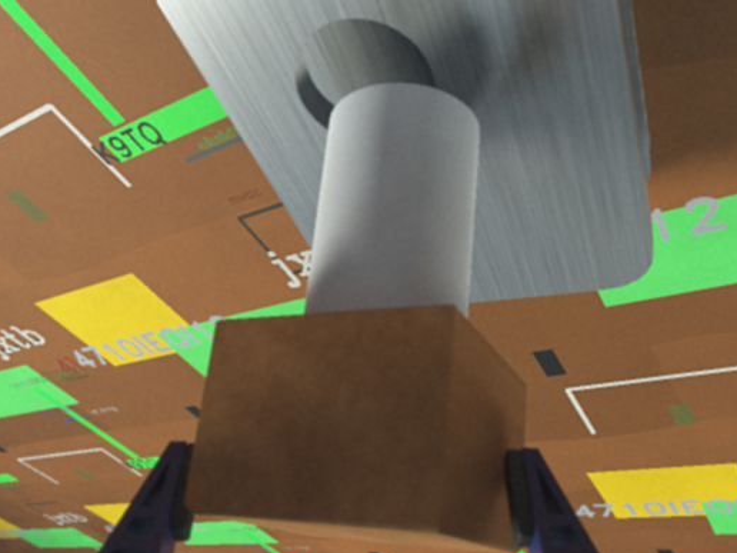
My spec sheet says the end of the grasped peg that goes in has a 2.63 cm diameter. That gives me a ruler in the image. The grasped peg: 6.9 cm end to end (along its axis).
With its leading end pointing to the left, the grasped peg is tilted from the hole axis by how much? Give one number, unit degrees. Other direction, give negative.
9
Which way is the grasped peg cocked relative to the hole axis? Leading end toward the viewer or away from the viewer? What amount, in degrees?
toward, 16°
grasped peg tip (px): (404, 130)
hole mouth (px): (363, 86)
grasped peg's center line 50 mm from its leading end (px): (376, 407)
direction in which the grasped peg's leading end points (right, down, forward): [0.10, -0.95, 0.30]
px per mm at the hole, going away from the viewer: 4.5
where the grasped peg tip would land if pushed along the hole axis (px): (414, 94)
